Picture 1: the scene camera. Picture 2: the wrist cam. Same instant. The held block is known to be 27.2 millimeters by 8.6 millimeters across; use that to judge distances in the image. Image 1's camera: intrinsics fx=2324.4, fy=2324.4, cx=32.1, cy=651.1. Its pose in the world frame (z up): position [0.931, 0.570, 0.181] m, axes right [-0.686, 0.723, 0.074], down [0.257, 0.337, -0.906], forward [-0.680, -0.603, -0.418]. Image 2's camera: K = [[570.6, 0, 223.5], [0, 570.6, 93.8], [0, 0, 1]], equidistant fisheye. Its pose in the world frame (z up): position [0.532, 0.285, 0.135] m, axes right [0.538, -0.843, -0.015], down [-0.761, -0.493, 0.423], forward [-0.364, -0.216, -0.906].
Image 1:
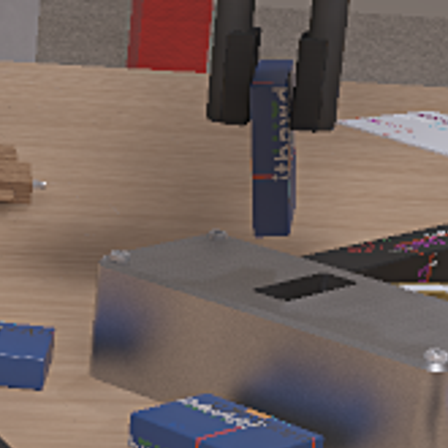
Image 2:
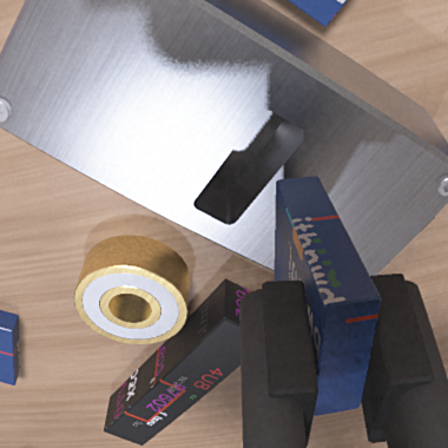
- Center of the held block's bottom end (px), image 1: (275, 220)
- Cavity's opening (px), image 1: (305, 286)
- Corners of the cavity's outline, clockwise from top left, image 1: (249, 290), (323, 271), (361, 282), (286, 301)
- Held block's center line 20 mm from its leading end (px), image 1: (273, 139)
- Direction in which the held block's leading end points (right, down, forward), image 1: [0.07, 0.89, 0.45]
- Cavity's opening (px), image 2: (247, 171)
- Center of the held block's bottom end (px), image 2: (295, 233)
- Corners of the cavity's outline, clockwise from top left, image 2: (264, 106), (308, 133), (231, 227), (189, 206)
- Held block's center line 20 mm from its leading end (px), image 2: (319, 297)
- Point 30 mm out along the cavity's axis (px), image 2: (250, 263)
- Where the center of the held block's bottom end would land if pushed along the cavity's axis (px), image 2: (289, 195)
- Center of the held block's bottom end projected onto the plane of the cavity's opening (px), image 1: (268, 274)
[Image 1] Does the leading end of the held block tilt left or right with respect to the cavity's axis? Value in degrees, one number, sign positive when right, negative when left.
8
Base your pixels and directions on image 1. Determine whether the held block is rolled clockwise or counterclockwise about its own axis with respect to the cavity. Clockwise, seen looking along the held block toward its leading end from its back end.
Counterclockwise
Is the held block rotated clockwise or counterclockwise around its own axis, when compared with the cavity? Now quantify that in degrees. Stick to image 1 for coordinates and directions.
34° counterclockwise
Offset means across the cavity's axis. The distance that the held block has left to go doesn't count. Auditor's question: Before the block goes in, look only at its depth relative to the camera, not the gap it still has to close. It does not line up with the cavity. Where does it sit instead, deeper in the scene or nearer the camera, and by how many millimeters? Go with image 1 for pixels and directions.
Deeper in the scene, 7.2 mm
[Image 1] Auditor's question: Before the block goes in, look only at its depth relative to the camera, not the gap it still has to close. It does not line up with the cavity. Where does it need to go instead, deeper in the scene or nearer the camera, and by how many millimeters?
Nearer the camera, 7.2 mm
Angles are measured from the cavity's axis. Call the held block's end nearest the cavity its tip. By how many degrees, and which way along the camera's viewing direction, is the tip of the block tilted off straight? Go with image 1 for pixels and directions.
3° away from the camera
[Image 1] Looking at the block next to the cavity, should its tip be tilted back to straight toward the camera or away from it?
Its tip should be tilted back toward the camera.
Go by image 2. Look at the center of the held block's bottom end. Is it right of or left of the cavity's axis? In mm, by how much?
8.9 mm right
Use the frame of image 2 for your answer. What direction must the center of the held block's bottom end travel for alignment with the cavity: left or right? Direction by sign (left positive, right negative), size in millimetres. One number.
8.9
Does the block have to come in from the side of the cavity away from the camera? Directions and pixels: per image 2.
Yes
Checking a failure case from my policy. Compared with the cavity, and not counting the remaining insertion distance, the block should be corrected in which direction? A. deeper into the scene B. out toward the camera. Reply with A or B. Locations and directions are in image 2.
B
